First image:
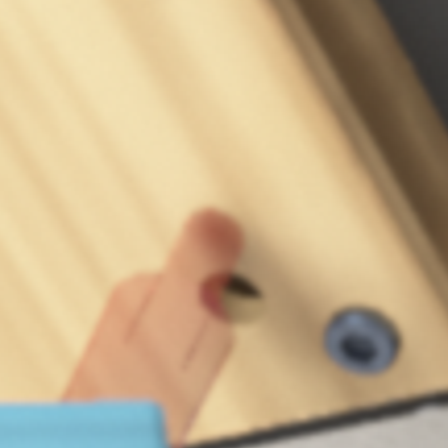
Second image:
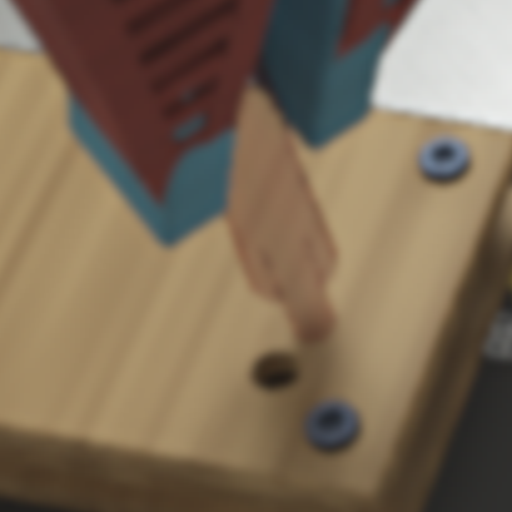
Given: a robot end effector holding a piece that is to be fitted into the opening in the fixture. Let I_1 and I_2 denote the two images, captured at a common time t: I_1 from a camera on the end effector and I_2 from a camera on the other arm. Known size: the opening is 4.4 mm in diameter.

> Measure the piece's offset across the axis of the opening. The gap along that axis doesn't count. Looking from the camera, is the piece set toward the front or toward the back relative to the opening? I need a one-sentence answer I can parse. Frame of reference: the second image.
It is set toward the back.
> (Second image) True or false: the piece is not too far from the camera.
False
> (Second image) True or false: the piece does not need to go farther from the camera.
True
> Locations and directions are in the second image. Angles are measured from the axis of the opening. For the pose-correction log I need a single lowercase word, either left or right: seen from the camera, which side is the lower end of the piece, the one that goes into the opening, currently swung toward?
right
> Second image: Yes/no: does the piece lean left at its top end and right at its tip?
yes
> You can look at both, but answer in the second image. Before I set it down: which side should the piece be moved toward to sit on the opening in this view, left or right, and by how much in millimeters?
Left, 4.3 millimeters
